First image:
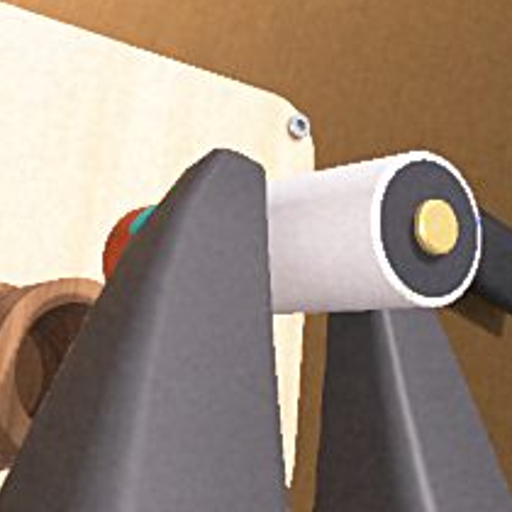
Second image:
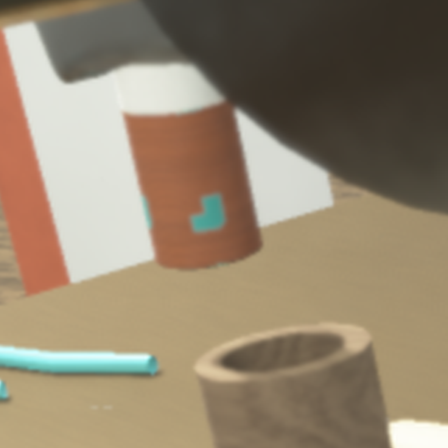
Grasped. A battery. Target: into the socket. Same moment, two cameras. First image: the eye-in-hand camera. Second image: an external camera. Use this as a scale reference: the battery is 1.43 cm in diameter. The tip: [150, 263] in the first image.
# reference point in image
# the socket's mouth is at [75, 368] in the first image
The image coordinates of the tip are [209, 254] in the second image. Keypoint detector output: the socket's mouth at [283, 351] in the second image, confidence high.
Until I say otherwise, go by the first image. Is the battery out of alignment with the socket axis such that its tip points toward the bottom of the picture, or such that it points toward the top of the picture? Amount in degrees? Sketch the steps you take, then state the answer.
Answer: Tip at [150, 263]
50 mm back along its center line: [430, 227]
If it were straight, that would be at [434, 206]
The difference has a component of 21.1 px toward the bottom of the picture
At about 10.85 px/mm, that's 21.1 / 10.85 = 1.9 mm
Its back end leans asin(1.9 / 50) = 2° that way, so its tip points toward the top of the picture
Answer: Up, 2°
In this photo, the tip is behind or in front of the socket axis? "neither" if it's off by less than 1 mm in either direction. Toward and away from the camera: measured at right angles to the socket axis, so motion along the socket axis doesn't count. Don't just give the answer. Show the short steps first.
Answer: The first image: tip at [150, 263], socket at [75, 368]
The second image: tip at [209, 254], socket at [283, 351]
Let g be the gap along the axis, d the offset away from the first image's camera, and s the offset downward in the first image
s ≈ -11.8 mm
In the first image it looks 9.6 mm out along the axis: 0.48 g + 0.88 d + 0.07 s = 9.6
In the second image it looks 14.5 mm out along the axis: 0.96 g + 0.22 d - 0.15 s = 14.5
Solving: g = 12.1 mm, d = 5.3 mm
Answer: Behind
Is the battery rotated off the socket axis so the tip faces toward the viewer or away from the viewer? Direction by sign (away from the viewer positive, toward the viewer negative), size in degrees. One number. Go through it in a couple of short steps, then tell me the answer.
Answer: Tip at [150, 263]
50 mm back along its center line: [430, 227]
If it were straight, that would be at [434, 206]
The difference has a component of 6.6 px toward the viewer
At about 7.34 px/mm, that's 6.6 / 7.34 = 0.9 mm
Its back end leans asin(0.9 / 50) = 1° that way, so its tip points away from the viewer
Answer: 1
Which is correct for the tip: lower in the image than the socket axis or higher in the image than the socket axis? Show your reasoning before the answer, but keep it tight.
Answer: Tip at [150, 263], socket at [75, 368]
Gap along the axis ≈ 11.9 mm
Pushed straight in, it lands at [103, 272]
Its miss has a component of 91.6 px toward the top of the picture
Scale that way ≈ 7.79 px/mm
Offset = 91.6 / 7.79 = 11.8 mm
Answer: Higher
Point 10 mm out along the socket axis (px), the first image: [114, 365]
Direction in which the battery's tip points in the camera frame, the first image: [-0.62, 0.23, 0.75]
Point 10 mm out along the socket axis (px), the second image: [266, 279]
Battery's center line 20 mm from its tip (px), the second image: [178, 107]
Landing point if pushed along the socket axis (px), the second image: [229, 338]
